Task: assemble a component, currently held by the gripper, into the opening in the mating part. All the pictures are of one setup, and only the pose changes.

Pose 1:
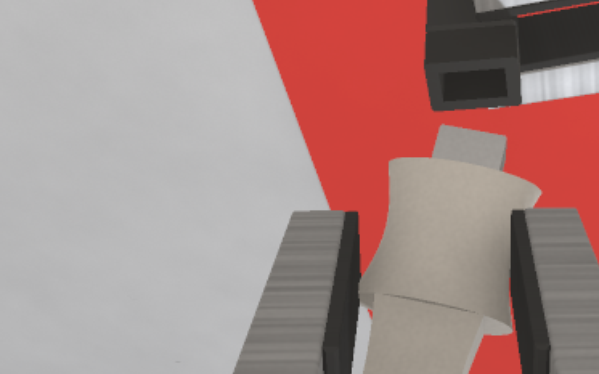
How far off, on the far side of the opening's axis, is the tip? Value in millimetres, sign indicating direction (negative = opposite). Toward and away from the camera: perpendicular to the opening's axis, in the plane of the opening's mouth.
0.1

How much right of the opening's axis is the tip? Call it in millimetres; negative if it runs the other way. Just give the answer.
0.0

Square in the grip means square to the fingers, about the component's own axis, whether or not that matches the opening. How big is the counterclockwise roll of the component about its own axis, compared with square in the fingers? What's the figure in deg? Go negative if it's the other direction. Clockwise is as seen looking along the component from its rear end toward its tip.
1.8

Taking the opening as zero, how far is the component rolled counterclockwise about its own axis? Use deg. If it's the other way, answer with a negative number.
-6.8

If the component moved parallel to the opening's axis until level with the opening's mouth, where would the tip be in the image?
[473, 85]

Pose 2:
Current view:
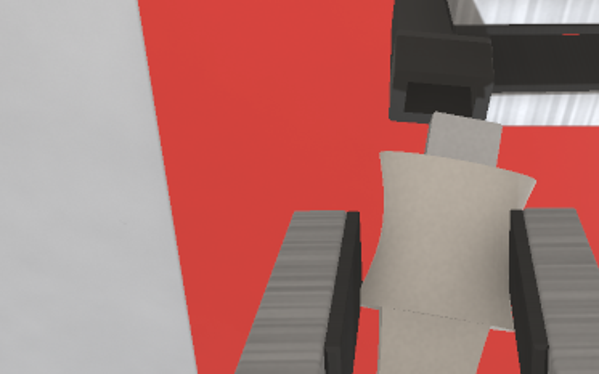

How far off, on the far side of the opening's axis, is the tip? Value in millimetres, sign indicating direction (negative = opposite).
0.5

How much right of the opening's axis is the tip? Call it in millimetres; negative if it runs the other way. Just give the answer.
3.7

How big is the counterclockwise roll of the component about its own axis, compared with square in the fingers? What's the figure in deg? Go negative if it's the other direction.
-6.1

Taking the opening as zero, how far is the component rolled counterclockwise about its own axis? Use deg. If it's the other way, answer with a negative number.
-1.4

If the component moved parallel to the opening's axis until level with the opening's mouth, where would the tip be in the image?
[464, 101]

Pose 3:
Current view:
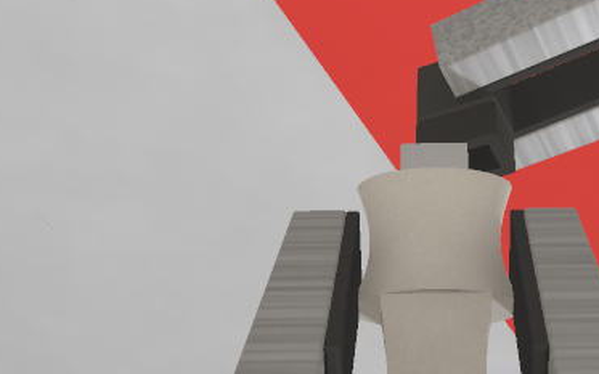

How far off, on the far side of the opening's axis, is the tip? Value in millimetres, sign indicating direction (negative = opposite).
-13.2

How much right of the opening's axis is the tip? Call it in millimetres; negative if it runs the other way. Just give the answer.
-5.3

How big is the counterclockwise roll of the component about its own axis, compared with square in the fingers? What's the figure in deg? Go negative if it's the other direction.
0.0

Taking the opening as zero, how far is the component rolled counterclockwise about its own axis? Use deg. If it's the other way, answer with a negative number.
-22.4

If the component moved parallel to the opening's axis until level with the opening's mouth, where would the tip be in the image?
[434, 109]
